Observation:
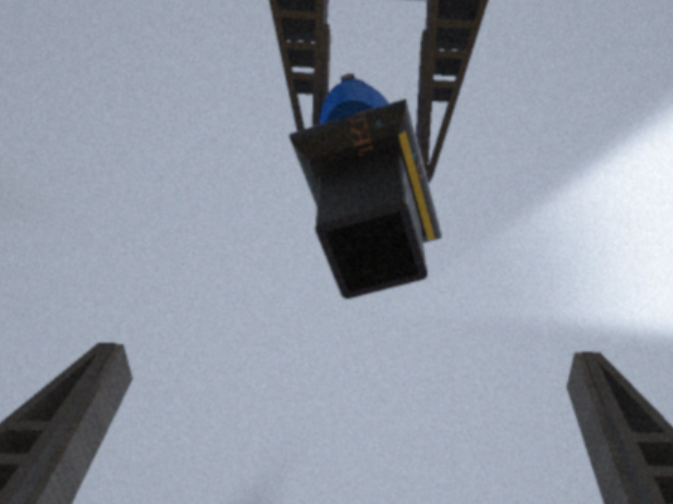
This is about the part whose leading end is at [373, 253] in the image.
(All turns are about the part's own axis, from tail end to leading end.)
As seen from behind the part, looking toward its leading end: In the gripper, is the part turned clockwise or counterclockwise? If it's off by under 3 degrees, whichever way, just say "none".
clockwise

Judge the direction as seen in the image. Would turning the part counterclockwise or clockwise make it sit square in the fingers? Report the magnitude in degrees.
19 degrees clockwise

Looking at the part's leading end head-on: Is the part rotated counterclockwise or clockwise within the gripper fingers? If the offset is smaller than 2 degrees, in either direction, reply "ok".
counterclockwise

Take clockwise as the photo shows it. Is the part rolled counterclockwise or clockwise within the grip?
counterclockwise
